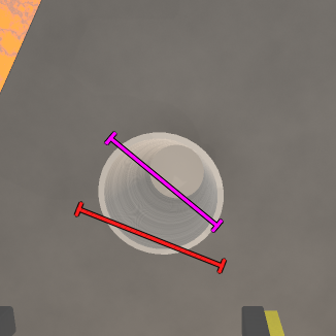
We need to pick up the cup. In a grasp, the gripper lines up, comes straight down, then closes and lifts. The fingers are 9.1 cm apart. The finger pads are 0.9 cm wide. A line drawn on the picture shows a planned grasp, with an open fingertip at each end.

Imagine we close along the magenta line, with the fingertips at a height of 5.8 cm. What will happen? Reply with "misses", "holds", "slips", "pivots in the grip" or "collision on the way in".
holds
